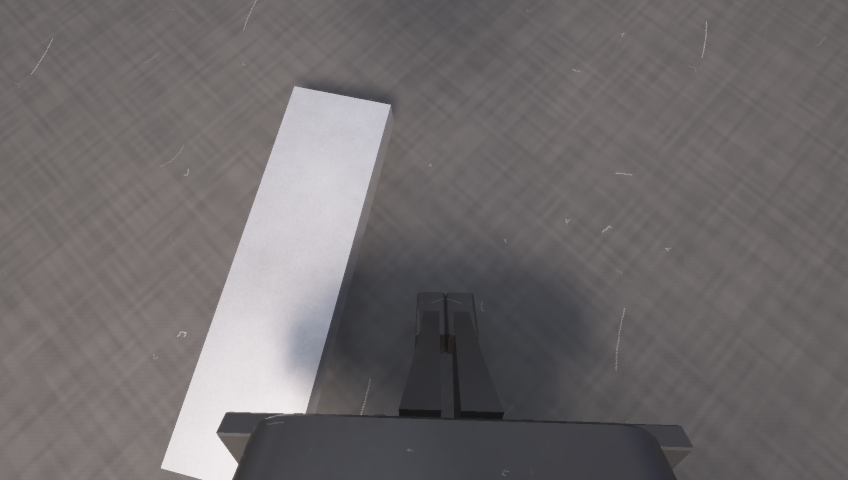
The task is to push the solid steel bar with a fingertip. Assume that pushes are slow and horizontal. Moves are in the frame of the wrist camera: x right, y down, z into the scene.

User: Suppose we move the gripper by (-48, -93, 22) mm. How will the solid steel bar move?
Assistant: It slides, and turns counterclockwise by about 20° (seen from above).

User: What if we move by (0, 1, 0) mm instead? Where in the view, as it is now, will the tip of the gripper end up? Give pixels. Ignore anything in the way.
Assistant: (445, 304)

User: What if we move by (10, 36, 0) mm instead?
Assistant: (470, 393)

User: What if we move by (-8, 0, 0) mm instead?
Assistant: (423, 302)
